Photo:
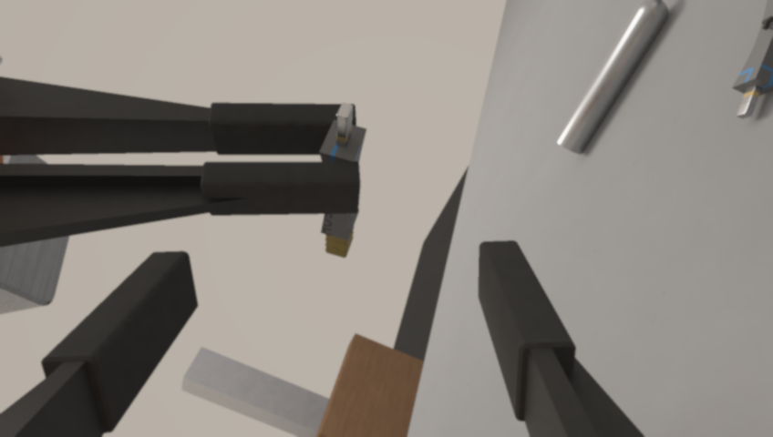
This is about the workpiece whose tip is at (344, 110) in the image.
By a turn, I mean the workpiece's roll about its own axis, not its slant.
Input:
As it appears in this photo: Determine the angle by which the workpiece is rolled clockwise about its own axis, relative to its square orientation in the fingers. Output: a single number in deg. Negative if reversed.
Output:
20
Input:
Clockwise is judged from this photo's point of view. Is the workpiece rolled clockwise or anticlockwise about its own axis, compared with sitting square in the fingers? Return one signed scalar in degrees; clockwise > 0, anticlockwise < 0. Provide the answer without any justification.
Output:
20
